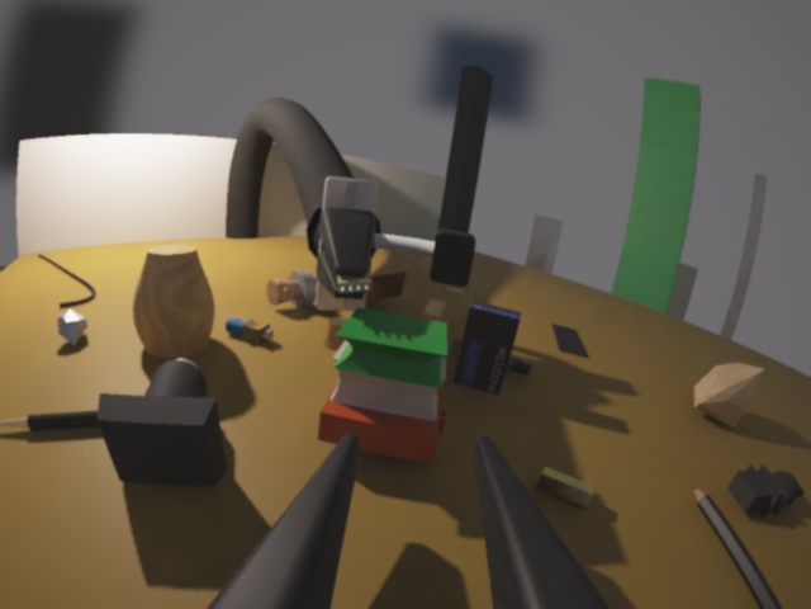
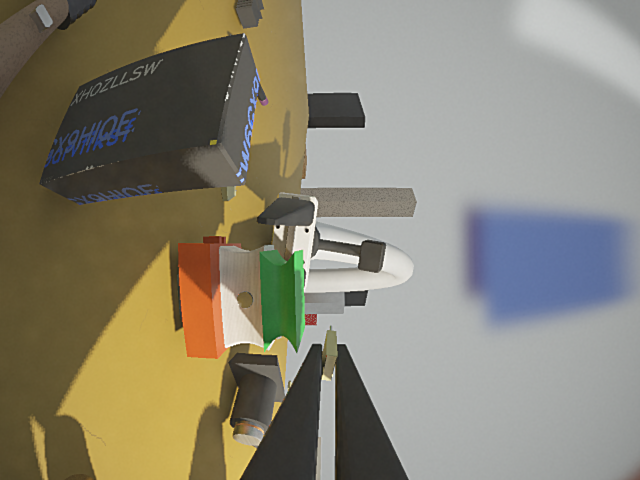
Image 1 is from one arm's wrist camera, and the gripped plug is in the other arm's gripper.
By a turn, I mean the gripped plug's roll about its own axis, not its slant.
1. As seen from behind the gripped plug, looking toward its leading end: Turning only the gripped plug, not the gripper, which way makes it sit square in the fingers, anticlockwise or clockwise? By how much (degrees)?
anticlockwise, 8°

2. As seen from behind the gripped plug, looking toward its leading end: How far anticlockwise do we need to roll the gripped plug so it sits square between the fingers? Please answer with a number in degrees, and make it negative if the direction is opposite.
8
